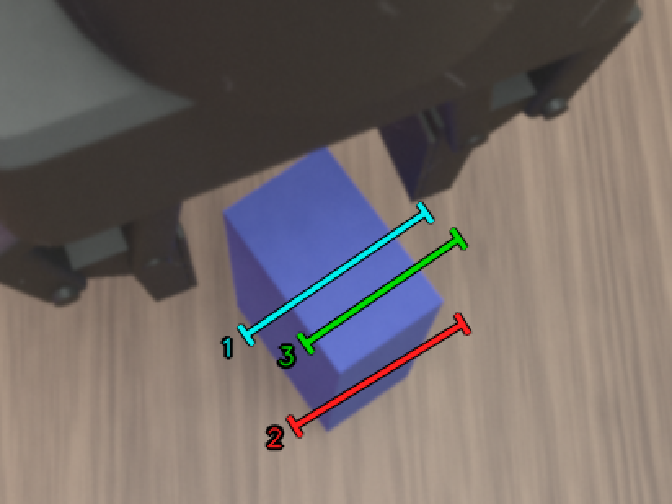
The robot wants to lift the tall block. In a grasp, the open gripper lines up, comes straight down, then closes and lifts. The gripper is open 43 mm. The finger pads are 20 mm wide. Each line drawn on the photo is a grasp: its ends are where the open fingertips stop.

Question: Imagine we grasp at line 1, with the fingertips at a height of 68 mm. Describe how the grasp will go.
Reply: It's held firmly, and lifts cleanly.
